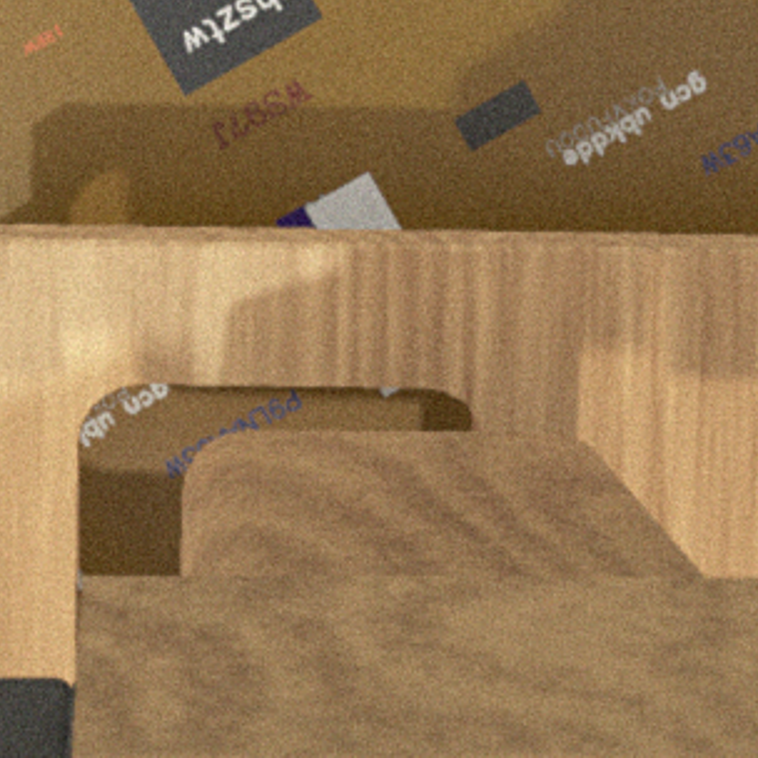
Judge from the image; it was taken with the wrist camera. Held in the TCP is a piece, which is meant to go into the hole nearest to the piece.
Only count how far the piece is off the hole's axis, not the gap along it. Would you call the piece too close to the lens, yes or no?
No

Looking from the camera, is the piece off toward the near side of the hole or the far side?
Far side

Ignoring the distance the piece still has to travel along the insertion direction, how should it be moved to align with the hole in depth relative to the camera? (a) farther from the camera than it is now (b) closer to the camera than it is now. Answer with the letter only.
b

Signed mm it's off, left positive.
-7.2 mm

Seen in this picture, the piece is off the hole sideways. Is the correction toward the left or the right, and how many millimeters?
Toward the left, 7.2 mm
